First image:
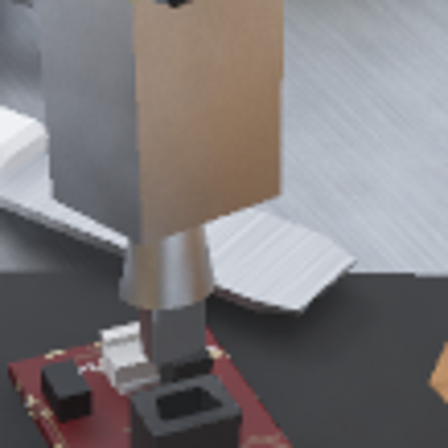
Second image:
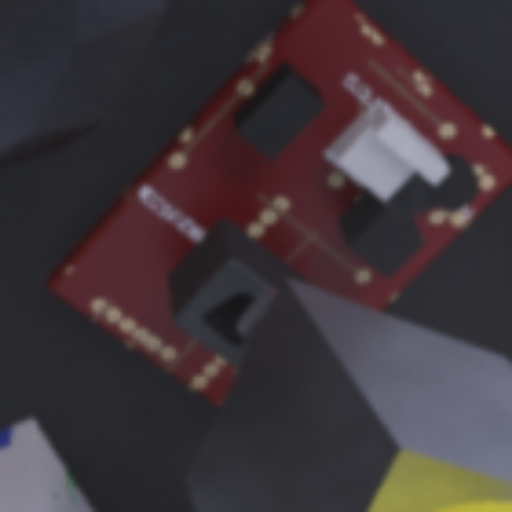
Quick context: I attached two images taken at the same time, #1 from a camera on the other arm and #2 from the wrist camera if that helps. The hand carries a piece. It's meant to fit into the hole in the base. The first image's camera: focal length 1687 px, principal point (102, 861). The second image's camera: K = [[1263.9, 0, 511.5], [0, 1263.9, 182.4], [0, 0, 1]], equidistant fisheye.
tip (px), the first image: (170, 350)
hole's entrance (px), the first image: (185, 402)
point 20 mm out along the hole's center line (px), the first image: (189, 295)
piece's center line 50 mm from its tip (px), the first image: (159, 24)
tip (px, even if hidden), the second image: (284, 318)
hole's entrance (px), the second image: (248, 326)
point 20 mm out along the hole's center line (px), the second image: (269, 420)
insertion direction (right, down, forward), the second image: [-0.29, -0.42, 0.86]
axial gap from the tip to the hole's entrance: 6.2 mm
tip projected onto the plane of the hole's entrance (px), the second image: (277, 292)
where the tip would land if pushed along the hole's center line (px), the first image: (169, 382)

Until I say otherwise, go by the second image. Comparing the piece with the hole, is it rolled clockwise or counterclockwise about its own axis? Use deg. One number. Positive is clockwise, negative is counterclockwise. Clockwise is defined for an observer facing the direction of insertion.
-15

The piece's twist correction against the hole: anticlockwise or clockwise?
The twist correction is clockwise.

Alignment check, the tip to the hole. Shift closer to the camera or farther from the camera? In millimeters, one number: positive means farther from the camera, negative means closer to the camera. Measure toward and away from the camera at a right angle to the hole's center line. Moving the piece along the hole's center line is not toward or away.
3.8

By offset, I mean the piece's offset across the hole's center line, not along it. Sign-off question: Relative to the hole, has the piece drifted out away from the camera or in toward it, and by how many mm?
In toward the camera, 3.8 mm

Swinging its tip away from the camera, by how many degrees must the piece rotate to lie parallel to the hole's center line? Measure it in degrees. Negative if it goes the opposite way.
-5

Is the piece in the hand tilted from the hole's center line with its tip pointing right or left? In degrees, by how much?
left, 8°

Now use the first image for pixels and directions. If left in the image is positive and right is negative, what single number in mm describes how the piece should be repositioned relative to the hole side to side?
-2.7 mm

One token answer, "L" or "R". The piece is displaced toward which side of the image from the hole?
L

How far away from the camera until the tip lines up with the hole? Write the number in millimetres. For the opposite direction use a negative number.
-5.1

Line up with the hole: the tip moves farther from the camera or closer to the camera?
closer

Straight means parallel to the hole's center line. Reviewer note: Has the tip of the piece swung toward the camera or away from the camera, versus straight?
The tip has swung 9° toward the camera.

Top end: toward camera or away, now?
away
